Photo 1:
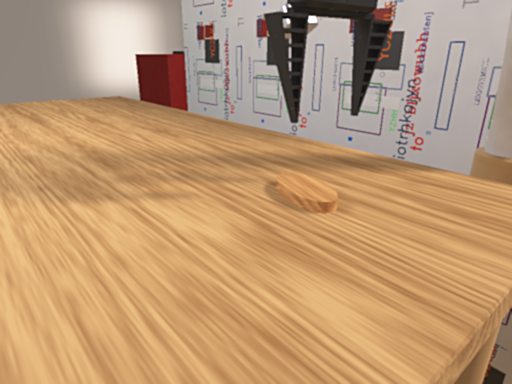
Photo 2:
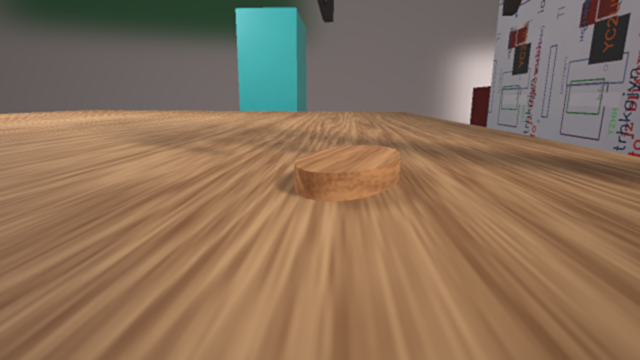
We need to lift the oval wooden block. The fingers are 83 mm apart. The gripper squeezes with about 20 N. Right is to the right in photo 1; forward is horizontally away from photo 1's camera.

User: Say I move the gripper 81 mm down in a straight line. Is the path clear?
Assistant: No
